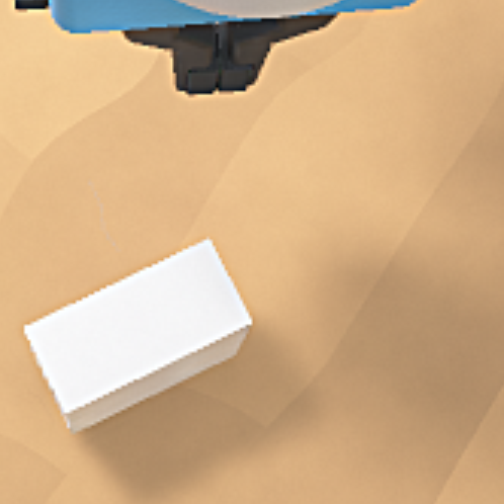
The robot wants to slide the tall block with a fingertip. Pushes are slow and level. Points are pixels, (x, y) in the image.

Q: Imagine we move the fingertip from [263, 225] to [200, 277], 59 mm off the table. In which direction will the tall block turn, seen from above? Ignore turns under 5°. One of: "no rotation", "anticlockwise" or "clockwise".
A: no rotation
